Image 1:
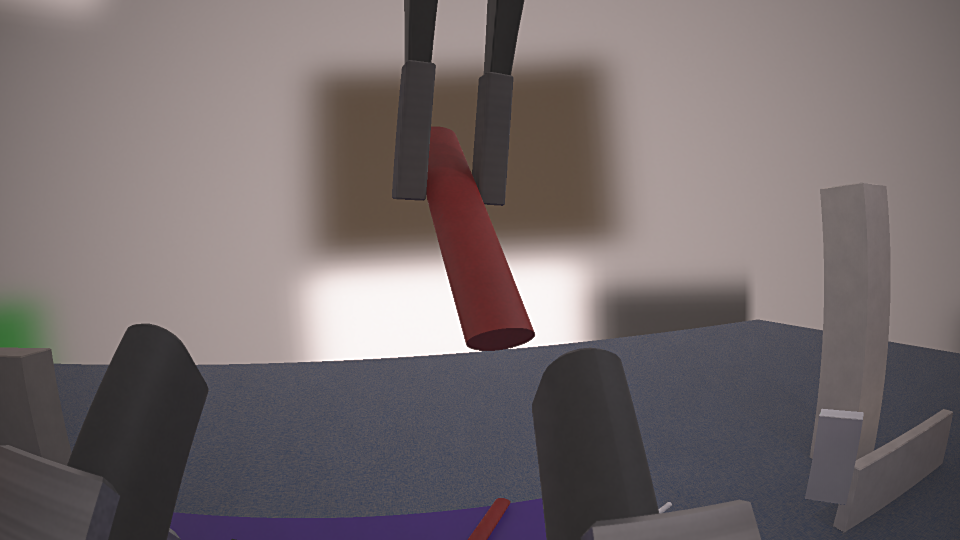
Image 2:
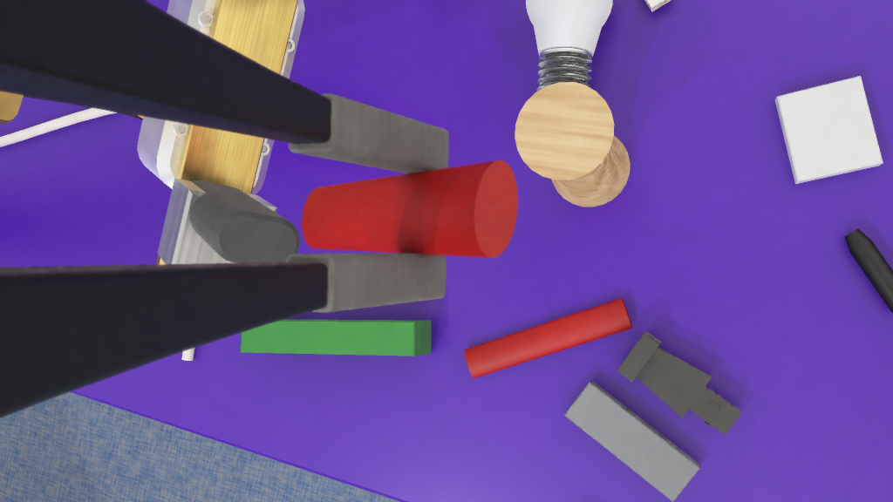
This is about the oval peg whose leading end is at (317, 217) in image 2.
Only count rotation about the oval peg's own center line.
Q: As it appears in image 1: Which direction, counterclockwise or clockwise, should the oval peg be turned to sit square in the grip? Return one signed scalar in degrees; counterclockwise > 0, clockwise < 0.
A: -6

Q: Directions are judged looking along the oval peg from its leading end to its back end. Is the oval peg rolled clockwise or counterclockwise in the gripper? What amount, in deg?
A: 6° counterclockwise
